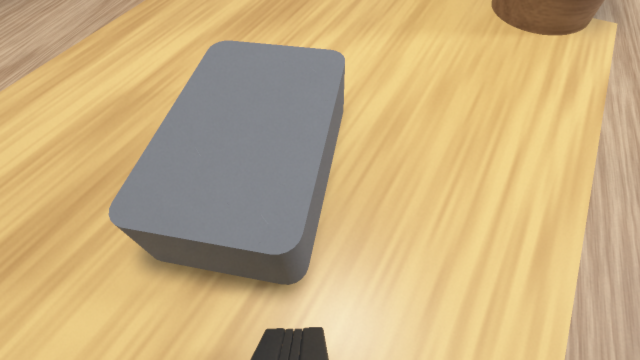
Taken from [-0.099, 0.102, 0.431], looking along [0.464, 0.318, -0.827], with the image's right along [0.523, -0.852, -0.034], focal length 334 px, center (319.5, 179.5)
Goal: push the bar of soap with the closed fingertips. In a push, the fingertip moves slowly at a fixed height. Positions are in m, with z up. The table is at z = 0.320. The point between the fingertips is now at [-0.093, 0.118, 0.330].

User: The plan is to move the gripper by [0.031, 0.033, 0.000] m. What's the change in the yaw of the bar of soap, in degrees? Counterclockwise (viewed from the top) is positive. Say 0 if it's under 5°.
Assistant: 0
